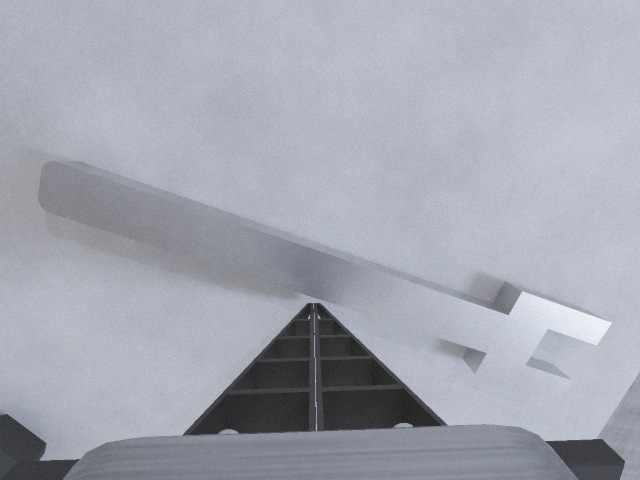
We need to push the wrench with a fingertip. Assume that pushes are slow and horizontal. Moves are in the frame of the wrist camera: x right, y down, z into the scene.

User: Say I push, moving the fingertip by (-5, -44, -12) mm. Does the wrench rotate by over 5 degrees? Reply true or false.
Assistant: true
